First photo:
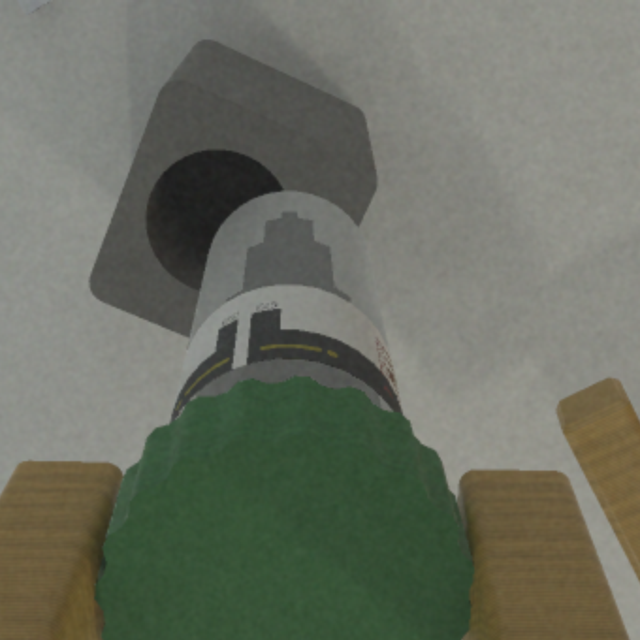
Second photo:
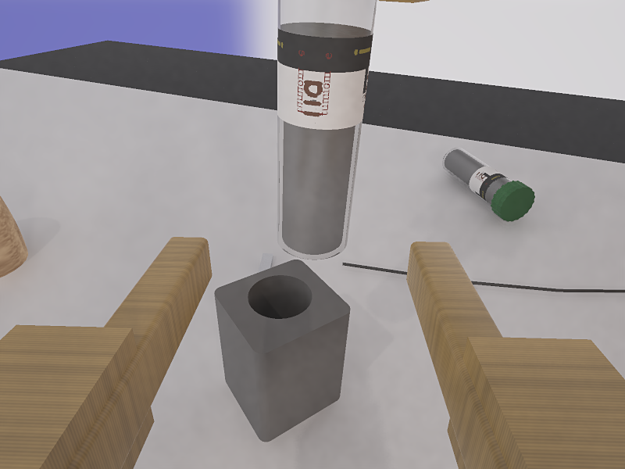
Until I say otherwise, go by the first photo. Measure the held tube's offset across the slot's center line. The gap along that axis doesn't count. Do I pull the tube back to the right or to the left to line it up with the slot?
left
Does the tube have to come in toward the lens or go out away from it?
out
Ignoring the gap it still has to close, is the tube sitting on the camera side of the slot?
Yes
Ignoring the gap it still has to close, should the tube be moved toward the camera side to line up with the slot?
No
